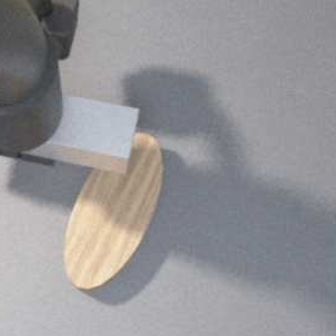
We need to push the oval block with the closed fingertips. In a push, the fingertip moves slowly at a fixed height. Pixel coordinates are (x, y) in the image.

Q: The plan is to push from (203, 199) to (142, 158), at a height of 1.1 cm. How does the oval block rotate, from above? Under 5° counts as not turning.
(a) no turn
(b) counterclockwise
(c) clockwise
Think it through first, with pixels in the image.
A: In the image, it goes mostly left.
The center of mass is at (113, 213).
The push's line passes above the center of mass.
Pushing left, above the center of mass, turns it counterclockwise.
Answer: b
